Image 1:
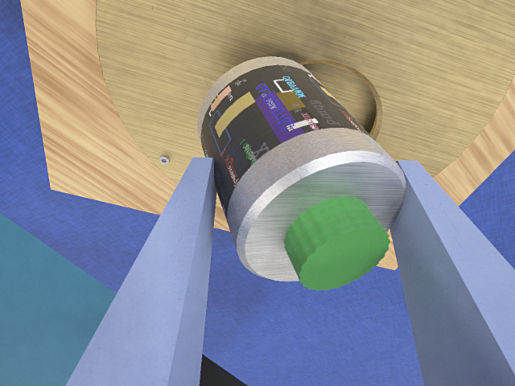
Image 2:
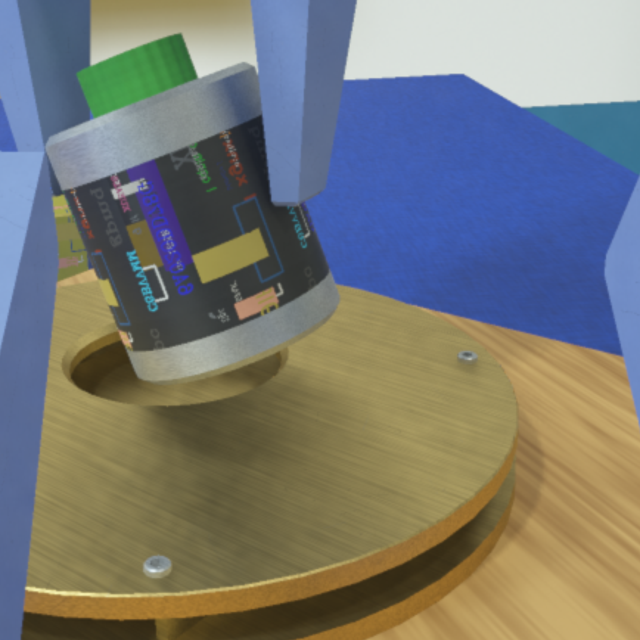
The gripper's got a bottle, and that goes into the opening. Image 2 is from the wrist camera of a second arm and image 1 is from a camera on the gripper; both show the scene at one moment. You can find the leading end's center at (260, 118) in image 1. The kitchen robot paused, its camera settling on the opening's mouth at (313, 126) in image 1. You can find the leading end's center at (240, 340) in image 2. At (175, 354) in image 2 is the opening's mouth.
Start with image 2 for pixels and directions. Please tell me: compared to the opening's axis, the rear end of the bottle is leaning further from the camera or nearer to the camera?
Further
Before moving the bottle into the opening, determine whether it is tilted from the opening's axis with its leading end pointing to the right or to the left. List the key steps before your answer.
Leading end at (240, 340)
50 mm back along its center line: (169, 158)
If it were straight, that would be at (233, 150)
The difference has a component of 63.8 px to the left
At about 4.07 px/mm, that's 63.8 / 4.07 = 15.7 mm
Its rear end leans asin(15.7 / 50) = 18° that way, so its leading end points to the right
Final answer: Right
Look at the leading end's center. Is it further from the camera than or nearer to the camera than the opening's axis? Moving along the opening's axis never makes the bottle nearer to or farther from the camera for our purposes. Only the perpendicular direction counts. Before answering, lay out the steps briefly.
Image 2: leading end at (240, 340), opening at (175, 354)
Image 1: leading end at (260, 118), opening at (313, 126)
Let g be the gap along the axis, d the offset away from image 2's camera, and s the offset to the right in image 2
s ≈ 17.5 mm
In image 2 it looks 2.4 mm out along the axis: 0.91 g + 0.41 d - 0.01 s = 2.4
In image 1 it looks -6.1 mm out along the axis: 0.54 g + 0.81 d + 0.22 s = -6.1
Solving: g = 12.0 mm, d = -20.3 mm
Final answer: Nearer
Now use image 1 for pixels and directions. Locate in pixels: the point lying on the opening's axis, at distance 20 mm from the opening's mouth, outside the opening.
(316, 151)
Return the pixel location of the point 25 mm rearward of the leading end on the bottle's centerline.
(280, 152)
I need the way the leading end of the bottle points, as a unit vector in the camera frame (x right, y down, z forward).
[-0.30, -0.66, 0.69]
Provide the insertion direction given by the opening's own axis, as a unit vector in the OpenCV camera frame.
[0.06, -0.68, 0.73]
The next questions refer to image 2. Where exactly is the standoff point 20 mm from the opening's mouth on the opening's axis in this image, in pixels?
(171, 286)
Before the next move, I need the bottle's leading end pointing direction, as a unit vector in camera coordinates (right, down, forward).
[0.36, 0.92, 0.15]
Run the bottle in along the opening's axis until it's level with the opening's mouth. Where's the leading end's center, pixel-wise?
(241, 382)
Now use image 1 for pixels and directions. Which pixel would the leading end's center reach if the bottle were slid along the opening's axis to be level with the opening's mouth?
(261, 105)
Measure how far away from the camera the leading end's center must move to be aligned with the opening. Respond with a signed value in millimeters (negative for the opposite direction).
+11.7
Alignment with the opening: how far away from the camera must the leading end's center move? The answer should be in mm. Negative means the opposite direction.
+11.7
